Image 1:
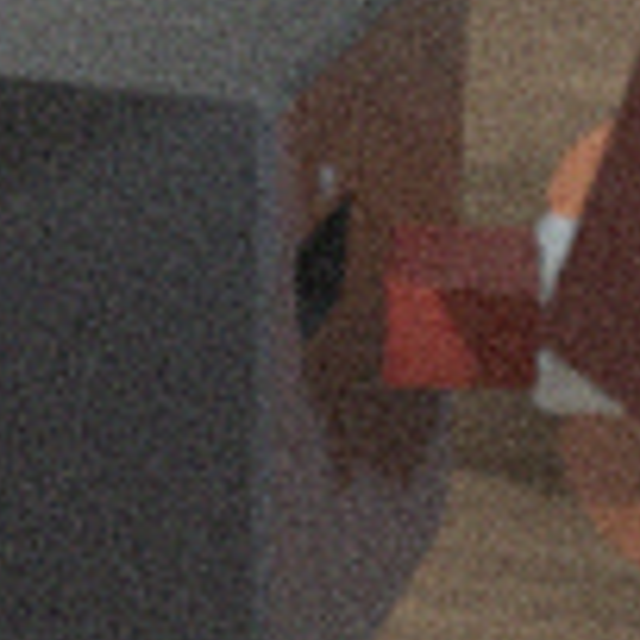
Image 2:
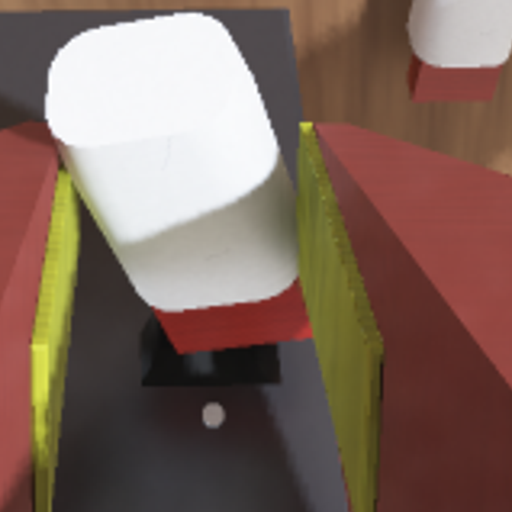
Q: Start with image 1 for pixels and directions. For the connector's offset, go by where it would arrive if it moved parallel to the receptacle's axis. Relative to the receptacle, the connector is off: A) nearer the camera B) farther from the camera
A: A

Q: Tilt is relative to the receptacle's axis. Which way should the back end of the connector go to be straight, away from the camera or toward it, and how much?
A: Toward the camera, 14 degrees.

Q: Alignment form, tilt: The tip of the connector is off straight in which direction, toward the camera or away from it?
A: The tip is off straight by 14° toward the camera.

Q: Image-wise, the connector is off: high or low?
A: Low

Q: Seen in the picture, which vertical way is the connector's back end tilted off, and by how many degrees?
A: Up, 7°

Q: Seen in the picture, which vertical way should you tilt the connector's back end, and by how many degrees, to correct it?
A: Down, 7°
